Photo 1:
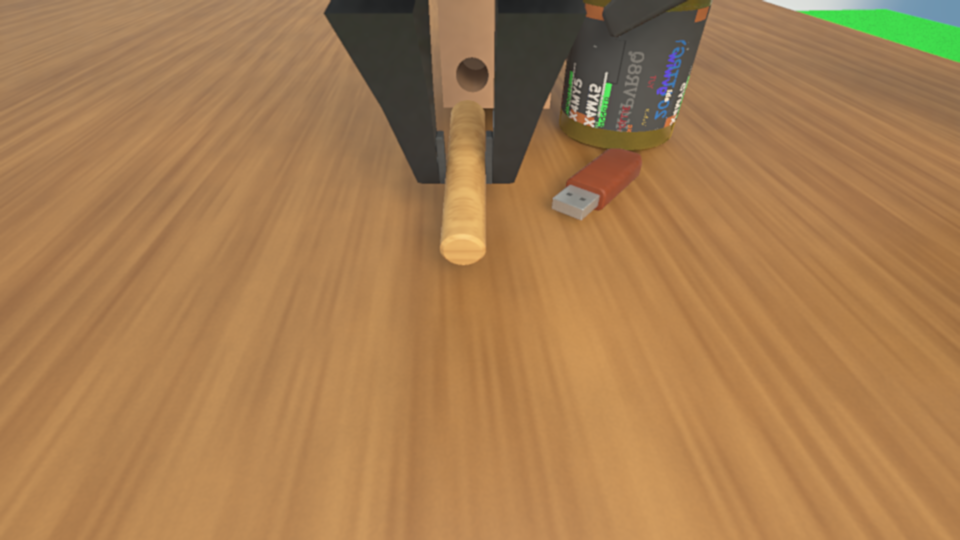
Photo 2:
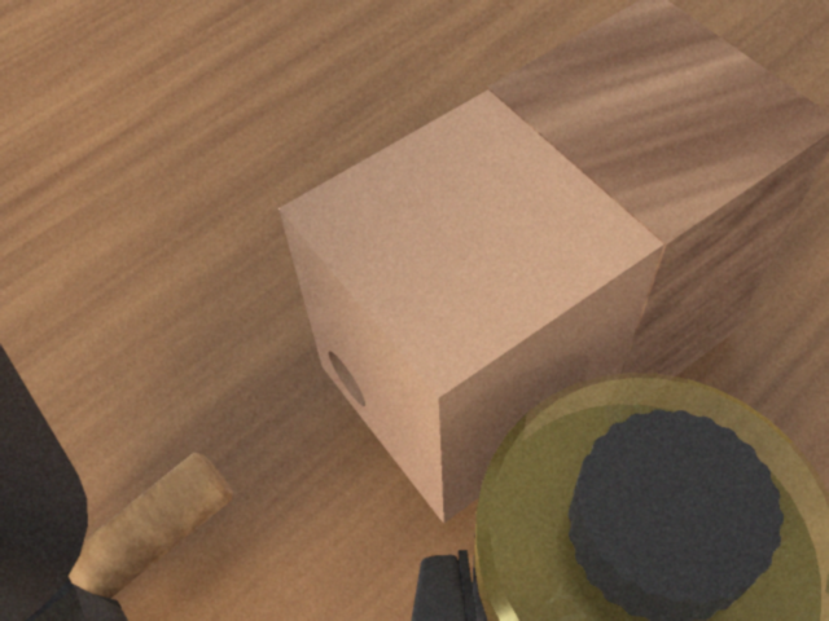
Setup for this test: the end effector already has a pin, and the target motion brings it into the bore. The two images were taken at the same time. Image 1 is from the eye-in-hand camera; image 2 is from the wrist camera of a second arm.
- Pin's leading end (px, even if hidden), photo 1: [468, 114]
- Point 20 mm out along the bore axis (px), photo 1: [470, 91]
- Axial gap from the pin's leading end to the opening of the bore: 32.9 mm
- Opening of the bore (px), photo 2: [346, 378]

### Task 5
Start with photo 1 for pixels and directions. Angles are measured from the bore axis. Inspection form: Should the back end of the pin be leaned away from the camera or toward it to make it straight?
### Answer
The back end should be leaned 10° toward the camera.

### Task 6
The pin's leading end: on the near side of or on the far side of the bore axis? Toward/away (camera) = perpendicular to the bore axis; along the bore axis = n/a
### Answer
Far side

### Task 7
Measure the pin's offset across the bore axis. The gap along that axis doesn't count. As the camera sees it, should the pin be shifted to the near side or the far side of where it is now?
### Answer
the near side
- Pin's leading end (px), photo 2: [216, 473]
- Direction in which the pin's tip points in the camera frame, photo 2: [0.77, -0.62, 0.14]
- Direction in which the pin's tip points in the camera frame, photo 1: [0.00, -0.79, 0.61]
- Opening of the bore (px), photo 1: [472, 75]
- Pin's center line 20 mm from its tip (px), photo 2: [137, 537]

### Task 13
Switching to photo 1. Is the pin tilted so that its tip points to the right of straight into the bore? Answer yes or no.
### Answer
no
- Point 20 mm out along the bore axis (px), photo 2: [266, 430]
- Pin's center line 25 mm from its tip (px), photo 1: [466, 156]
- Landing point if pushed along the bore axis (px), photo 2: [348, 387]
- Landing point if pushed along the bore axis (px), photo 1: [472, 85]

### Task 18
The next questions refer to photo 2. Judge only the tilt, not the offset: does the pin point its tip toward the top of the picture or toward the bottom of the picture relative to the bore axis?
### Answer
Up

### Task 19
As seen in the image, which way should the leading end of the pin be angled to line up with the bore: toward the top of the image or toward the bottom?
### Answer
bottom

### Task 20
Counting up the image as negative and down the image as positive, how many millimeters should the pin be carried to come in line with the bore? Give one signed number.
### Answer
-1.7 mm

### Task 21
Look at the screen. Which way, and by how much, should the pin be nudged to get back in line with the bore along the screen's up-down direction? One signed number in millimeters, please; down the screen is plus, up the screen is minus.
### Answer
-1.7 mm
